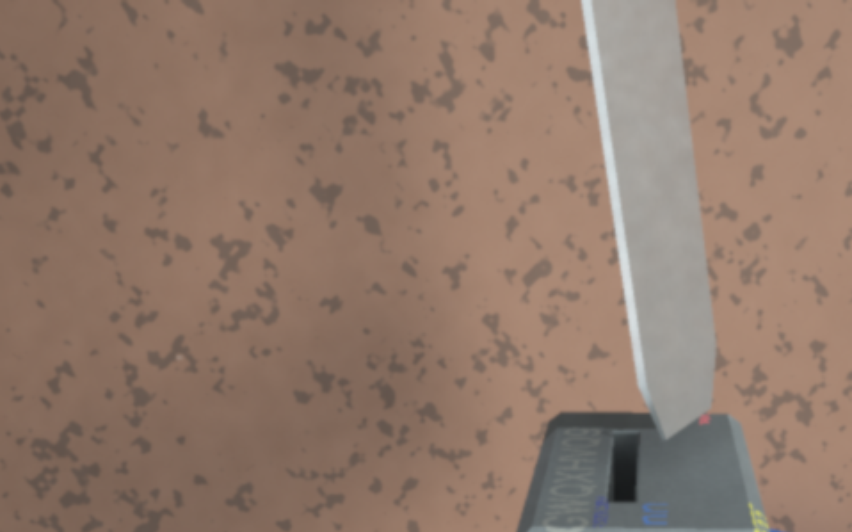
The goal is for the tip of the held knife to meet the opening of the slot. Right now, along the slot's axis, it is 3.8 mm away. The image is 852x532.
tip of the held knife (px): (687, 423)
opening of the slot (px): (623, 463)
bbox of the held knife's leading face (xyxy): [662, 408, 711, 439]
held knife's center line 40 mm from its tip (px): (645, 102)
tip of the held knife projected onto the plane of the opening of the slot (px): (687, 450)
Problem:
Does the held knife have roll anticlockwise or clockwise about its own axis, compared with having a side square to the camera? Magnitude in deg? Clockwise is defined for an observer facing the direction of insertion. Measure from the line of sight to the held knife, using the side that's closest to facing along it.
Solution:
clockwise, 24 degrees
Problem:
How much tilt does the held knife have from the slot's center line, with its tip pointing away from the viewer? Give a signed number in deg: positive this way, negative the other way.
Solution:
-5
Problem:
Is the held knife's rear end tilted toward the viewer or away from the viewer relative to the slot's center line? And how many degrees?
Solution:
away, 5 degrees
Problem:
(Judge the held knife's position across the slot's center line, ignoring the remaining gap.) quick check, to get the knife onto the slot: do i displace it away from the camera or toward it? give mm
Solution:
toward the camera, 5.5 mm
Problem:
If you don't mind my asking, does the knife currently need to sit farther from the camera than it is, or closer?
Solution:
closer
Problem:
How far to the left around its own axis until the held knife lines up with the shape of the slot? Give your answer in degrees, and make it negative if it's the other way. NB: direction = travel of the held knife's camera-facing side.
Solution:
-25
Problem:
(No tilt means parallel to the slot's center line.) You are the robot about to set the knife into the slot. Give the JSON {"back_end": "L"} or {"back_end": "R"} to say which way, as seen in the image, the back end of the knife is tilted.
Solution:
{"back_end": "L"}
